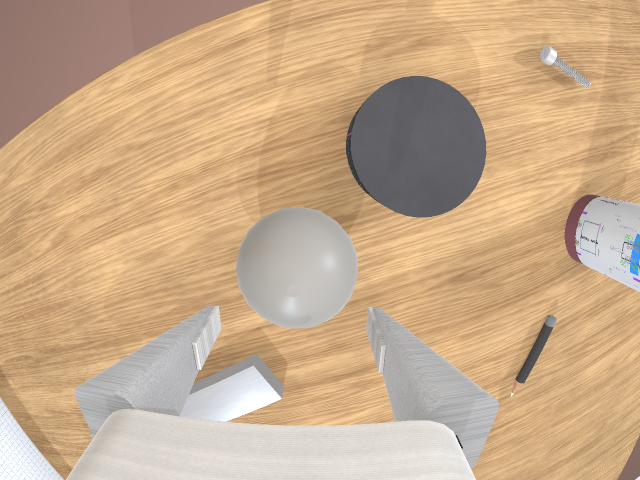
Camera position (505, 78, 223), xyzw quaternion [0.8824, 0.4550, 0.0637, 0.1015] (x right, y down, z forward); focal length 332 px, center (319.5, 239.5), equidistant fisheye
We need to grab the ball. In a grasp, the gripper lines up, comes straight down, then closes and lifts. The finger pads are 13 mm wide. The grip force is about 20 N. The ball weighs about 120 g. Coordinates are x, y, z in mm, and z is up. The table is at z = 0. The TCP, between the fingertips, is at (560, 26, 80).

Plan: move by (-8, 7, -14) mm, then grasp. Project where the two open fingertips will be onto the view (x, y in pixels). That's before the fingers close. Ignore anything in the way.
(227, 287) and (365, 288)

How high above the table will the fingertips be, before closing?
65 mm

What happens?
It slips out of the fingers as they lift.

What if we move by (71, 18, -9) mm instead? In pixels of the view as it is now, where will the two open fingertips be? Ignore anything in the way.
(331, 384) and (449, 376)

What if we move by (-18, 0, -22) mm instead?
(210, 275) and (342, 276)
